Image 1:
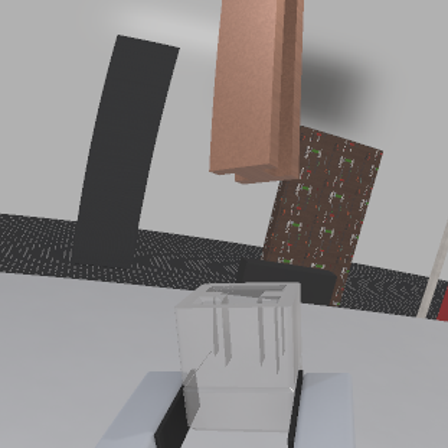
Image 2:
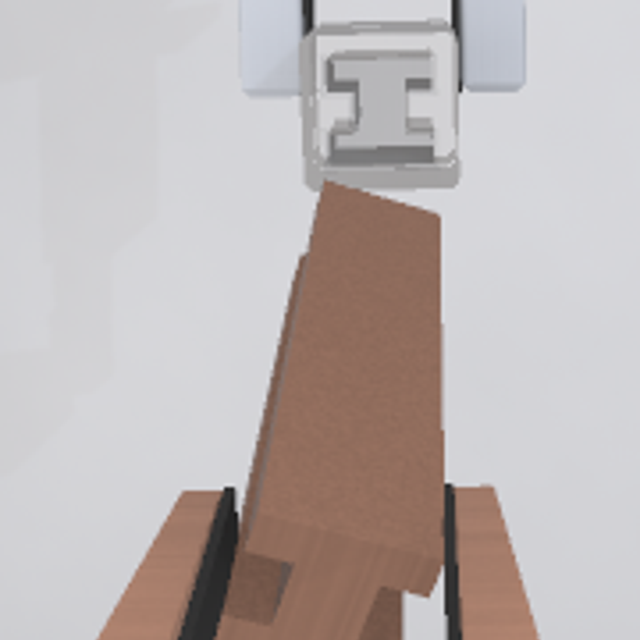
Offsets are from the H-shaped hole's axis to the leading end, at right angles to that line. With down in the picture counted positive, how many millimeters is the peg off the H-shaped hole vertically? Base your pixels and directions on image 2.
16.8 mm

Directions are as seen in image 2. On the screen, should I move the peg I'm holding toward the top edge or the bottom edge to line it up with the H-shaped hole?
top

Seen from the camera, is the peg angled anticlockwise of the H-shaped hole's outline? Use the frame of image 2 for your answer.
No

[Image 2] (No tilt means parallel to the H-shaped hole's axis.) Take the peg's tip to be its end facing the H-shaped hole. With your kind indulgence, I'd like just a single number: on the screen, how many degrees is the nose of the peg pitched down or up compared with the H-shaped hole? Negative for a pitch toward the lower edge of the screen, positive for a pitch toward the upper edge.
+13.1°

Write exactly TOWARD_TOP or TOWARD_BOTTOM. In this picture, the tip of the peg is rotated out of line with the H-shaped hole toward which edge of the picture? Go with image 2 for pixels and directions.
TOWARD_TOP

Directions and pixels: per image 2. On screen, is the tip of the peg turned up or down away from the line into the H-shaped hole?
up

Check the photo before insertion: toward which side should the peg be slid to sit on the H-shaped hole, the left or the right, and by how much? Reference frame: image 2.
The right, 1.4 mm

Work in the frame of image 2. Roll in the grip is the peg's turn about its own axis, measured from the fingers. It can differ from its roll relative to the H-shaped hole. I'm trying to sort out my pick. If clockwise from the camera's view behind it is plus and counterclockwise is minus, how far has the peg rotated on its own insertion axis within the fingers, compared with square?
19.3°

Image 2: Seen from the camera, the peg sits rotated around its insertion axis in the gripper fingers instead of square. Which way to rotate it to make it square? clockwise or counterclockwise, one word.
counterclockwise

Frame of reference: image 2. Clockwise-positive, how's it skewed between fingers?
+19.3°
